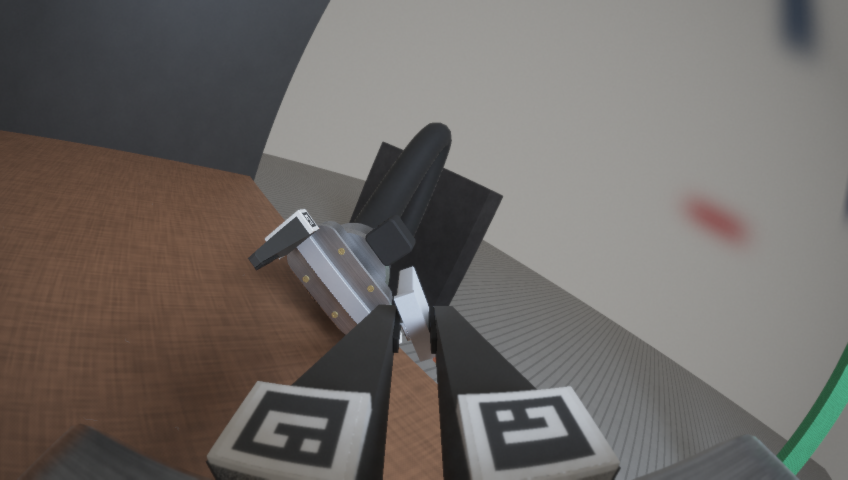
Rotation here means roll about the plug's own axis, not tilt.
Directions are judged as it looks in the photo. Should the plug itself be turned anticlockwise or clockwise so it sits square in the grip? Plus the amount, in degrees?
clockwise, 20.5 deg
